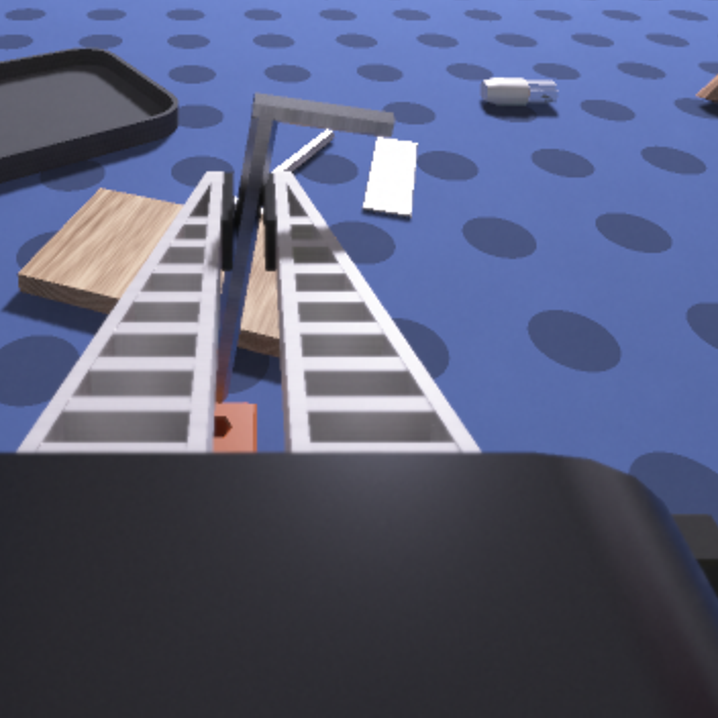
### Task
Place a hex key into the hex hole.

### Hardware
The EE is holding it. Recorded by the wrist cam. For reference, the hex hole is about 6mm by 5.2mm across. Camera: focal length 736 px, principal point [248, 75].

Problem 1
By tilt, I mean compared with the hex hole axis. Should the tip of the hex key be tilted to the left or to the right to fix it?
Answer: The tip should be tilted to the right.

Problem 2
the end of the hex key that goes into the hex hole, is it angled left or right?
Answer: left

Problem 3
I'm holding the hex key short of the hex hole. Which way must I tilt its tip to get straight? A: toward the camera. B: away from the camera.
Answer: B

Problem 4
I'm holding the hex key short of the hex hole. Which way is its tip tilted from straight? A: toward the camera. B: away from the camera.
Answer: A

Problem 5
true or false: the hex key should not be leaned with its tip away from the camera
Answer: false
